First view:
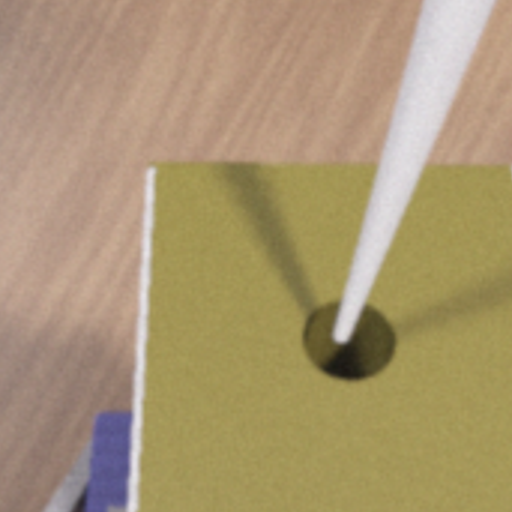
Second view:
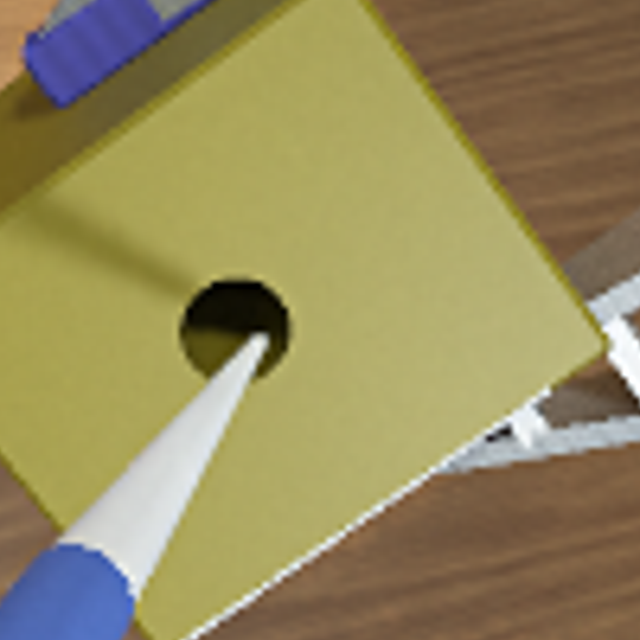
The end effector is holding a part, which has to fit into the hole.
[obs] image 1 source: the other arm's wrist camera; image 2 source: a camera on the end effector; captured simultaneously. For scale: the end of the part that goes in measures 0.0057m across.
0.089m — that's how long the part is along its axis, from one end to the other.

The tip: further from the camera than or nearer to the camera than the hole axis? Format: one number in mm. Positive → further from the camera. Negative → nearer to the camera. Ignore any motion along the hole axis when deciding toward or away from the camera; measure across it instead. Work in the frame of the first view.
-1.3
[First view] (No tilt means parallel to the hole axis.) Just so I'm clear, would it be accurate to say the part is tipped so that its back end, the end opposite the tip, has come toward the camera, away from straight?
No
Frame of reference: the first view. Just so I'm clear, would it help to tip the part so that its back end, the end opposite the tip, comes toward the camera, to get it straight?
Yes
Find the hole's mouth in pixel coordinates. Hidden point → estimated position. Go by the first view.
(348, 339)
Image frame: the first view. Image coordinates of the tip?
(340, 336)
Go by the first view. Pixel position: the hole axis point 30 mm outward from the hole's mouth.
(395, 100)
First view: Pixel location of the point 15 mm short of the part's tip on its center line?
(390, 195)
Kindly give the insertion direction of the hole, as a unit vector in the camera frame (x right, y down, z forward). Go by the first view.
[-0.01, 0.54, 0.84]
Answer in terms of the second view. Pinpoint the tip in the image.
(258, 342)
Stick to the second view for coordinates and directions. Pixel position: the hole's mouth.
(235, 331)
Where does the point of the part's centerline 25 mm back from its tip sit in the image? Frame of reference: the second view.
(175, 460)
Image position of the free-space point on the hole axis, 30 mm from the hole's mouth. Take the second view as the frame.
(280, 472)
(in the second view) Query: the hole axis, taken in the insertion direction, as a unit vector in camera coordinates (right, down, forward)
[-0.01, -0.33, 0.94]
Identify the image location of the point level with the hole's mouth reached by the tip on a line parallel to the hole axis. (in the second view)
(255, 332)
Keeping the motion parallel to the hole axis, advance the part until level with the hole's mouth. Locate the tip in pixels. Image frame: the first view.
(338, 350)
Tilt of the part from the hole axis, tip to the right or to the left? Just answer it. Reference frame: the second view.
right
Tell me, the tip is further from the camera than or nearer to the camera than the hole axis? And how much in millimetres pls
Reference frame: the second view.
0.6 mm further
